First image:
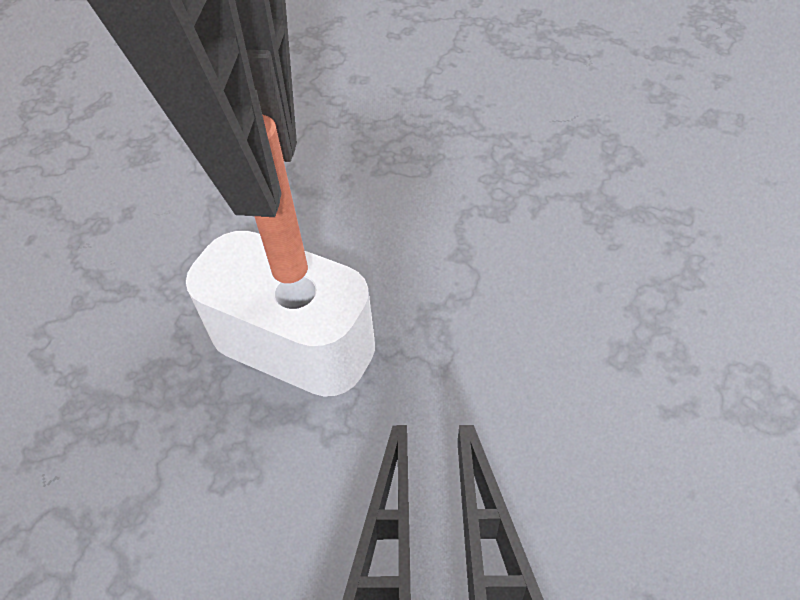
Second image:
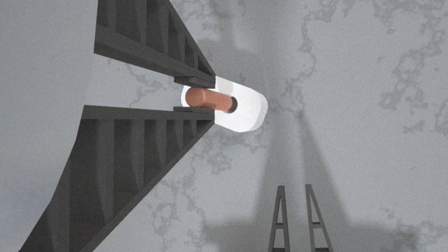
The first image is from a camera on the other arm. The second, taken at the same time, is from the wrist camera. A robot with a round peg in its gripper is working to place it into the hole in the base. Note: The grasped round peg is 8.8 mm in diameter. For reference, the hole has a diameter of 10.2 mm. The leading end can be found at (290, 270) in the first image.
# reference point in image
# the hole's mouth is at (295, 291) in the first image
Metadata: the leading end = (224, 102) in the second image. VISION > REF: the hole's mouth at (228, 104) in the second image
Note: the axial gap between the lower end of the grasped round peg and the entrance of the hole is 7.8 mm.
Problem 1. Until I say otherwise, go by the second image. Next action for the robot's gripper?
It's lined up and straight, so push it straight in.
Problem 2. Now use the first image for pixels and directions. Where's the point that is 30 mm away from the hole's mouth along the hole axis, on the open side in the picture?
(272, 208)
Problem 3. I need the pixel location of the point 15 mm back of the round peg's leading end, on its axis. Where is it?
(279, 229)
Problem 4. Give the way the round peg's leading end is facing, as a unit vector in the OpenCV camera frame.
[0.04, 0.58, 0.81]
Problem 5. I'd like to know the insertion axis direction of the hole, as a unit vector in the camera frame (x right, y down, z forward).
[0.04, 0.58, 0.81]
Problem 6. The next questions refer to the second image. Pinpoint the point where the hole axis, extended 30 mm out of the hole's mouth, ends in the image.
(211, 101)
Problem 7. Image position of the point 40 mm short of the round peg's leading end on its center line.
(198, 97)
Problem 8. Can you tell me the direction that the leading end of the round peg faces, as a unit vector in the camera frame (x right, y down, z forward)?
[0.27, -0.02, 0.96]
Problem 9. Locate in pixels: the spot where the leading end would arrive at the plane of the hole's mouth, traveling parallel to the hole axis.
(228, 103)
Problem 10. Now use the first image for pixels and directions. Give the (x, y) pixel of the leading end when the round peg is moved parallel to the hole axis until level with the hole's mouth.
(295, 289)
